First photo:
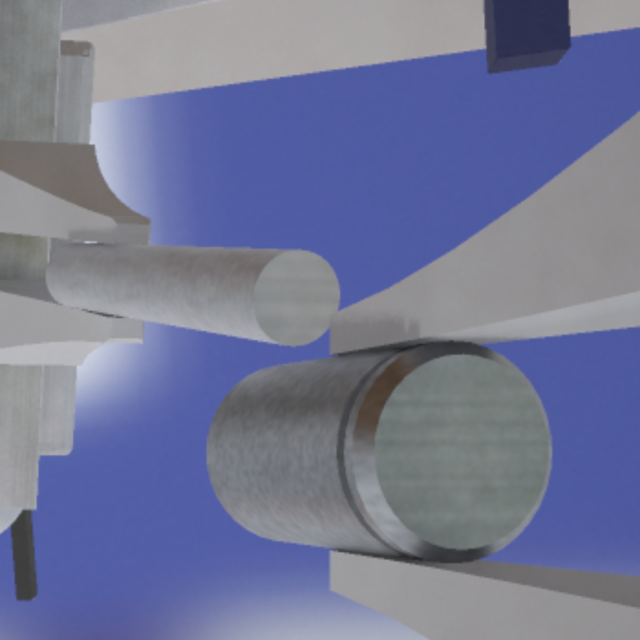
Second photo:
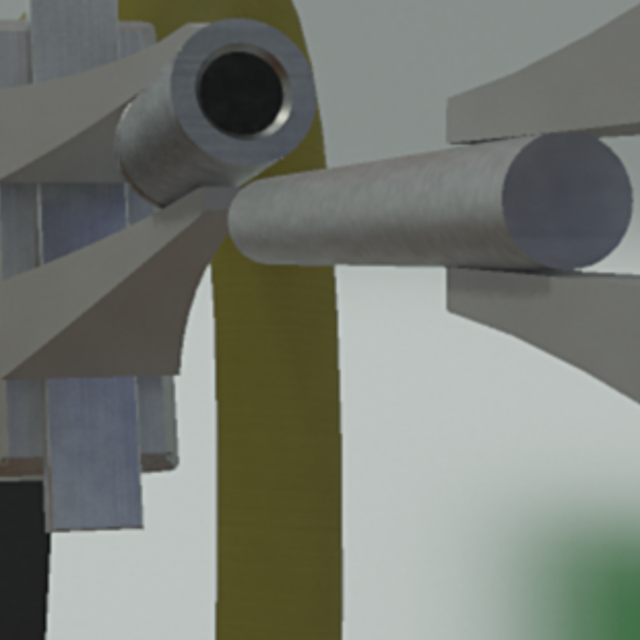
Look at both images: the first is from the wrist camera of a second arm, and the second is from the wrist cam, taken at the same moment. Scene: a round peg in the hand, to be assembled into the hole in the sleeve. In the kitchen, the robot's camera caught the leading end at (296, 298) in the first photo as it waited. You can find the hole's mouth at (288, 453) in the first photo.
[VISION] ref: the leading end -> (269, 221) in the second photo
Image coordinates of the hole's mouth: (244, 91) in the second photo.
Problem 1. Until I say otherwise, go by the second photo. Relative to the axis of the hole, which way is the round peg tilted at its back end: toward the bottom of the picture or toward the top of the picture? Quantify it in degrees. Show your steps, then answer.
Leading end at (269, 221)
50 mm back along its center line: (431, 209)
If it were straight, that would be at (442, 122)
The difference has a component of 86.1 px toward the bottom of the picture
At about 10.25 px/mm, that's 86.1 / 10.25 = 8.4 mm
Its back end leans asin(8.4 / 50) = 10° that way, so its leading end points toward the top of the picture
Answer: 10° down
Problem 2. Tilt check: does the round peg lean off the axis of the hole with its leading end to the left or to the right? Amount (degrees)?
1° right
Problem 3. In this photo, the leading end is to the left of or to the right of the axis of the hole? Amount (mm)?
2.4 mm right
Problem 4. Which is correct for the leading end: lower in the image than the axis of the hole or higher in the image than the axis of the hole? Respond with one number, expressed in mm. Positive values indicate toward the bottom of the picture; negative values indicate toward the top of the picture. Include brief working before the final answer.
Leading end at (269, 221), hole at (244, 91)
Gap along the axis ≈ 1.5 mm
Pushed straight in, it lands at (265, 223)
Its miss has a component of 131.7 px toward the bottom of the picture
Scale that way ≈ 7.48 px/mm
Offset = 131.7 / 7.48 = 17.6 mm
Answer: 17.6
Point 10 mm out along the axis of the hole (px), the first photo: (250, 453)
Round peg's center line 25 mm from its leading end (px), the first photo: (203, 288)
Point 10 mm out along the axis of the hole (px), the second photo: (269, 69)
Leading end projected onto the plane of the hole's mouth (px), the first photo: (302, 296)
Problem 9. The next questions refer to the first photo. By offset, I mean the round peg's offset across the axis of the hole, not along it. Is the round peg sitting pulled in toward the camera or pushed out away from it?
Pushed out away from the camera, 4.0 mm.
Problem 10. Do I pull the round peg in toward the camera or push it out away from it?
Pull it in toward the camera, 4.0 mm.
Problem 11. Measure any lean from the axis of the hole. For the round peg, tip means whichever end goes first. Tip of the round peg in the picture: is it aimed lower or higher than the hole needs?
lower
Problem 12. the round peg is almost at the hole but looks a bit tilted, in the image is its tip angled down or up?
its tip is angled down.
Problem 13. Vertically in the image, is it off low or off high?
High
